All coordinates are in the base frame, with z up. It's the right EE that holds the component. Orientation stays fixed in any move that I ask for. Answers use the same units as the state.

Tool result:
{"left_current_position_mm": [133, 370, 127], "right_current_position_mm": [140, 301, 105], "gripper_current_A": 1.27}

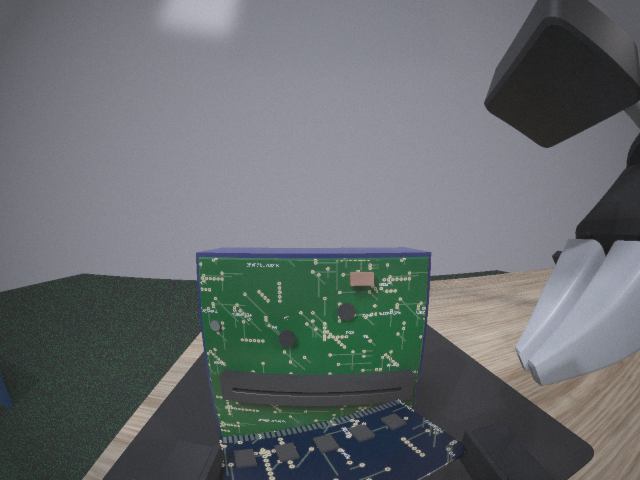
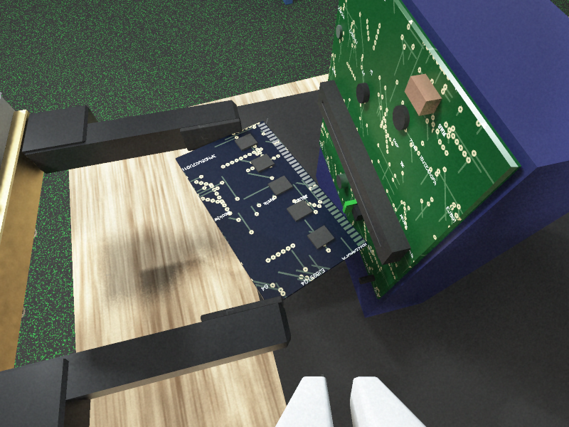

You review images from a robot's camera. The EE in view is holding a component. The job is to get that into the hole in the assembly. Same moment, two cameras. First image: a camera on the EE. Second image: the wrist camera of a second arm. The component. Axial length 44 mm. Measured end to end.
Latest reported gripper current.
1.27 A
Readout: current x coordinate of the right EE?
140
